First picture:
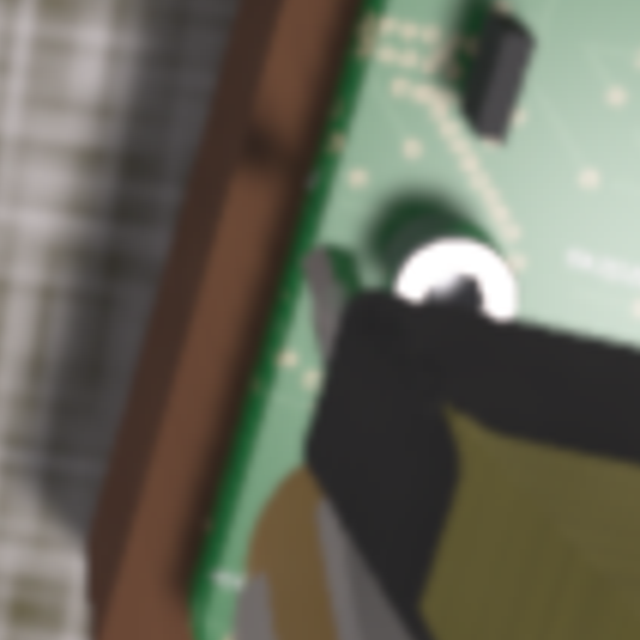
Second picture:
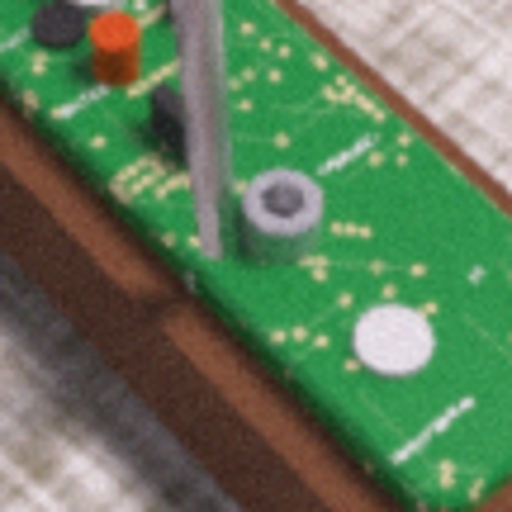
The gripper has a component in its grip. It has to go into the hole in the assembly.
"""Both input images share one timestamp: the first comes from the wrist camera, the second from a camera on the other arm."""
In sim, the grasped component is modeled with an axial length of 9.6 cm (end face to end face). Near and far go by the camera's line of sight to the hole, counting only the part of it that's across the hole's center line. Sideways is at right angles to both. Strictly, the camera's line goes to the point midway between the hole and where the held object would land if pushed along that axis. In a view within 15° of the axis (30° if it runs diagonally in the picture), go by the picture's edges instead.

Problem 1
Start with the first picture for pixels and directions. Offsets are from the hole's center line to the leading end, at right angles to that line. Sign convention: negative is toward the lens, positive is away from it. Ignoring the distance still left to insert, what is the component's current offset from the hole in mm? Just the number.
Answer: -5.2
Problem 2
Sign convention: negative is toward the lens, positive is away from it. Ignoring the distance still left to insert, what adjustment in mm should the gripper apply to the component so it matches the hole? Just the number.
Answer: 5.2
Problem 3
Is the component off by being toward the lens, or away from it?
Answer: Toward the lens, 5.2 mm.
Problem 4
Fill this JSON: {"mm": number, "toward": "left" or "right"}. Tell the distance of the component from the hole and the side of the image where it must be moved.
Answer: {"mm": 6.8, "toward": "right"}
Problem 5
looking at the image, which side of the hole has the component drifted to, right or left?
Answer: left
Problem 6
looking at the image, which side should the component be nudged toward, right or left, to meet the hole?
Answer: right
